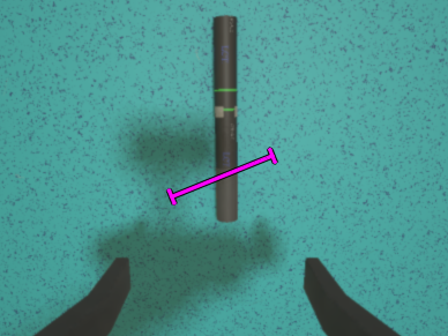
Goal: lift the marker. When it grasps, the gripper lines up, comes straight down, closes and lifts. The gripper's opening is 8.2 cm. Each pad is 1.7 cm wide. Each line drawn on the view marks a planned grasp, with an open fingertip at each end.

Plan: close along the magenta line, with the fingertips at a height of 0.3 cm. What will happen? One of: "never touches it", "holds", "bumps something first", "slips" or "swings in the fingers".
holds
